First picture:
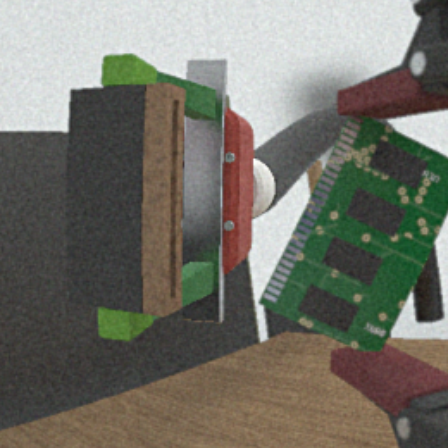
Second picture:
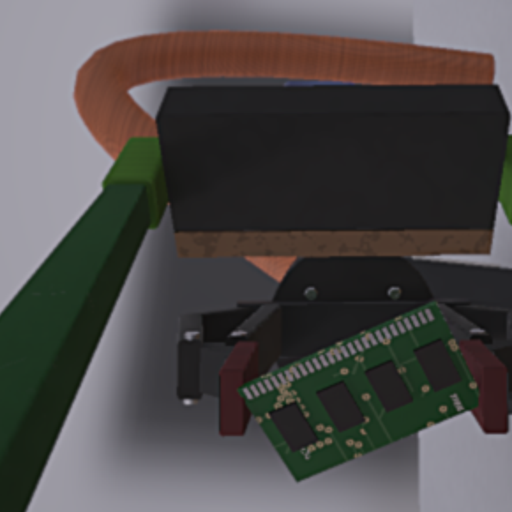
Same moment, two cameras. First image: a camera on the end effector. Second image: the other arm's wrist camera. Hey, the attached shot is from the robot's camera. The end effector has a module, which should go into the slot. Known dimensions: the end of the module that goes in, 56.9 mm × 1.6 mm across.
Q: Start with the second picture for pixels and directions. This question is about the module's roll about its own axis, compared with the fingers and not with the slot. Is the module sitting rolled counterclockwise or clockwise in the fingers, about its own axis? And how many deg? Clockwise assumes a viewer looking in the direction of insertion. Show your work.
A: Across its leading end, its midline runs from (240, 387) to (433, 303)
Square in the fingers, that would run from (240, 382) to (434, 306)
So it's rolled about 4° clockwise
Answer: Clockwise, 4°

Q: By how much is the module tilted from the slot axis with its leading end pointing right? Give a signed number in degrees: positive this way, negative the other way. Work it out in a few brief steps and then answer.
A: Leading end at (335, 345)
30 mm back along its center line: (382, 428)
If it were straight, that would be at (335, 418)
The difference has a component of 45.4 px right
At about 3.61 px/mm, that's 45.4 / 3.61 = 12.6 mm
Its back end leans asin(12.6 / 30) = 25° that way, so its leading end points left
Answer: -25

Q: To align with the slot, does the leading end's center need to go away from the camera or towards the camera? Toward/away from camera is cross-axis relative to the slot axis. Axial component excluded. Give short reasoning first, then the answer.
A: The second picture: leading end at (335, 345), slot at (334, 238)
The first picture: leading end at (305, 206), slot at (173, 200)
Let g be the gap along the axis, d the offset away from the second picture's camera, and s the offset to the right in the second picture
s ≈ 0.1 mm
In the second picture it looks 27.6 mm out along the axis: 0.76 g - 0.65 d = 27.6
In the first picture it looks 34.2 mm out along the axis: 0.9 g - 0.44 d + 0.02 s = 34.2
Solving: g = 40.2 mm, d = 4.6 mm
Answer: Towards

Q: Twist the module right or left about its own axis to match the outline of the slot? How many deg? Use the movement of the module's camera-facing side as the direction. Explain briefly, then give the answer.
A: Across its leading end, its midline runs from (240, 387) to (433, 303)
Matched to the slot, that would run from (241, 379) to (434, 309)
So it's rolled about 6° right
Answer: Left, 6°

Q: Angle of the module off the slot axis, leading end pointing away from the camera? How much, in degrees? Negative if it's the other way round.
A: +12
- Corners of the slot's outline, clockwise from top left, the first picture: (173, 98), (178, 100), (175, 297), (170, 300)
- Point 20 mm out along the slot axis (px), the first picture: (237, 202)
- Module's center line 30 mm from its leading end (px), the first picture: (407, 255)
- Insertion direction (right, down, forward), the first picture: [-0.97, -0.01, 0.26]
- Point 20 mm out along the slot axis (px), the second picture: (334, 302)
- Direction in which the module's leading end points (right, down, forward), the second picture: [-0.42, -0.84, -0.33]
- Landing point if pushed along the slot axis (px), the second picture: (334, 224)
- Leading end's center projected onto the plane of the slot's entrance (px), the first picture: (166, 201)

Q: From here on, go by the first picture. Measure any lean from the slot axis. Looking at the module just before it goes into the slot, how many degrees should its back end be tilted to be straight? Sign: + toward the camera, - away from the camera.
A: +13°

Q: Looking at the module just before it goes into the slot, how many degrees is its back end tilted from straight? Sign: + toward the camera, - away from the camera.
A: -13°

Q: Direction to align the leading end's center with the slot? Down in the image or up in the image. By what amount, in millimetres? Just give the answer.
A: Up, 0.3 mm
